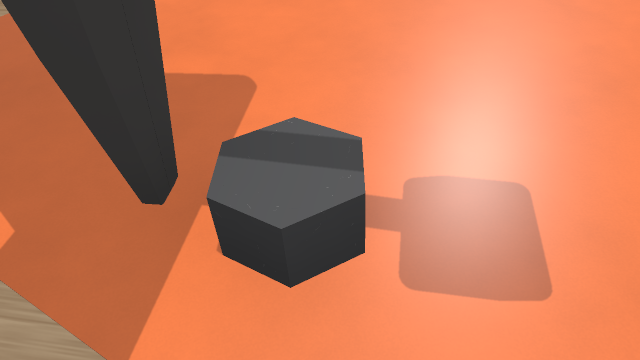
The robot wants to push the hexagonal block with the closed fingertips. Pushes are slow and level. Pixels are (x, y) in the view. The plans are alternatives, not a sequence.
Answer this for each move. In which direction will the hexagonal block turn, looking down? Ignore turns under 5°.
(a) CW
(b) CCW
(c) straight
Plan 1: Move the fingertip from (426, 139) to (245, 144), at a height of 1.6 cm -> b
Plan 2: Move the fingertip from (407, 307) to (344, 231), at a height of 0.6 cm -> b
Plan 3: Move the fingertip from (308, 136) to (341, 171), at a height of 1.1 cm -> a
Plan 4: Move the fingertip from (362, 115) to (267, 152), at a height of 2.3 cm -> b
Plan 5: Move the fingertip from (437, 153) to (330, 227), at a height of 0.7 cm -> a
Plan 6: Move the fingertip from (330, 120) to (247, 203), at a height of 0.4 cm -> b
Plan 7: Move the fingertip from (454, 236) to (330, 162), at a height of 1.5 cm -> b
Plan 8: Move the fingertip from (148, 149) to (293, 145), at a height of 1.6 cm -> a
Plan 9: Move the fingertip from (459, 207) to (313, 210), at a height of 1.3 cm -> a
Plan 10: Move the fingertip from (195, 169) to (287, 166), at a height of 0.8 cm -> a
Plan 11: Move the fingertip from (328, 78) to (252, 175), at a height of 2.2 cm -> b
